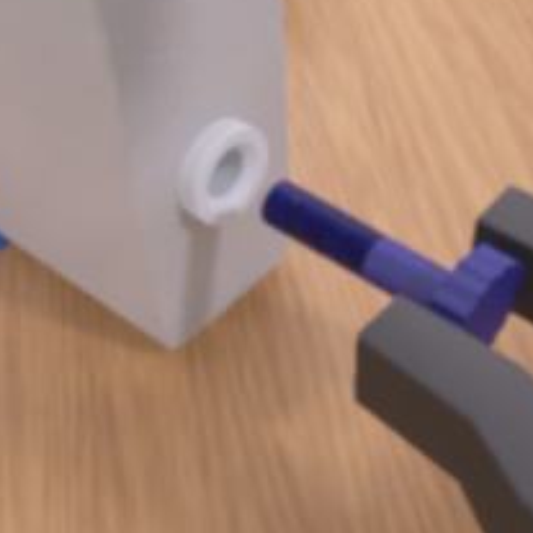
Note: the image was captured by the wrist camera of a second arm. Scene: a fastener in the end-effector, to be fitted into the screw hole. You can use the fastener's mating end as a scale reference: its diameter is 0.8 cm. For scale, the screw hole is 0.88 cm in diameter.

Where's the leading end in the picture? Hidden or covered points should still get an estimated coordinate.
(275, 201)

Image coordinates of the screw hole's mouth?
(233, 177)

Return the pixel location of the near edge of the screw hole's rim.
(220, 170)

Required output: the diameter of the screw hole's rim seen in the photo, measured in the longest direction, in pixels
54

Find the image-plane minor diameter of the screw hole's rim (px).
29

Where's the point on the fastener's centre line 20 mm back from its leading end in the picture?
(375, 258)

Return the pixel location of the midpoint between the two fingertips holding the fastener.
(434, 290)

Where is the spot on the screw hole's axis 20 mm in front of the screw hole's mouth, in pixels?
(328, 231)

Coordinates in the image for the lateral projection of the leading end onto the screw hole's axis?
(278, 203)

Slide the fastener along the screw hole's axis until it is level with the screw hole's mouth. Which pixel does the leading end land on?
(229, 175)

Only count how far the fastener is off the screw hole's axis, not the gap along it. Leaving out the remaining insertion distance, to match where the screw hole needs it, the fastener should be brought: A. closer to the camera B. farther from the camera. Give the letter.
B

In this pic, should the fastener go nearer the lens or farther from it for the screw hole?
Farther
